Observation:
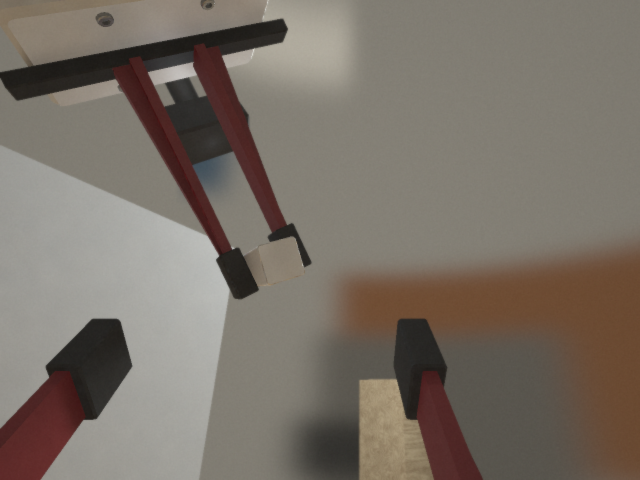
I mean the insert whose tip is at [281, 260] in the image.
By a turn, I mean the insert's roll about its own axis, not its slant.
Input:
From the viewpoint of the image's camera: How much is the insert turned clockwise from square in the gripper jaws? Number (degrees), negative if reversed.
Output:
9

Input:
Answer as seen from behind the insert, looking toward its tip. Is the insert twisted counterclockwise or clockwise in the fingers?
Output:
counterclockwise

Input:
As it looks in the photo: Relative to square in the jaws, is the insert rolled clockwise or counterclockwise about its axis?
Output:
clockwise

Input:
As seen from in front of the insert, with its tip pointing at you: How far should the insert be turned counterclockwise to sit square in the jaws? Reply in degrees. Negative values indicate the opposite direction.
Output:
9
